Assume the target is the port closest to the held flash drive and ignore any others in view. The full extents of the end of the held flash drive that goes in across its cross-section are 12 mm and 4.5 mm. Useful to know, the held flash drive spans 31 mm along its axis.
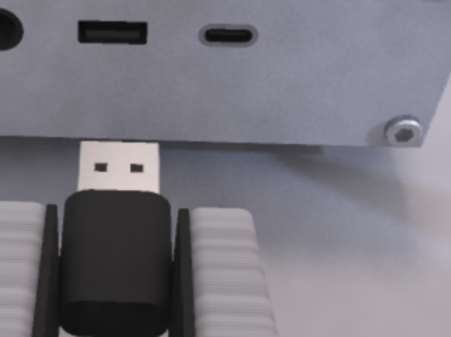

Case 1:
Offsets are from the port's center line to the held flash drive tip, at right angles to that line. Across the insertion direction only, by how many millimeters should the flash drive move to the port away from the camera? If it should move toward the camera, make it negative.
-1.2 mm

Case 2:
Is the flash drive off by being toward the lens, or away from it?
Away from the lens, 1.2 mm.

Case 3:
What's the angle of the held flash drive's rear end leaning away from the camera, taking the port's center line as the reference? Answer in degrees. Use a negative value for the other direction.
1.3

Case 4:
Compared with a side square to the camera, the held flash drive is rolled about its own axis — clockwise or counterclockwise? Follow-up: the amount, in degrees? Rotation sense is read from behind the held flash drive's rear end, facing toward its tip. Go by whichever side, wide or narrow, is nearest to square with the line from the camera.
0.0 degrees
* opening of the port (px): (112, 32)
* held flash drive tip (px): (119, 151)
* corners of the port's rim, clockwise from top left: (77, 20), (148, 21), (146, 44), (78, 43)
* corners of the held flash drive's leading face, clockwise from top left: (80, 139), (159, 142), (157, 163), (80, 160)
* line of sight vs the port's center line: 34.8 degrees
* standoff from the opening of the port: 29.6 mm
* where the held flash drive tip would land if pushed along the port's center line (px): (122, 38)
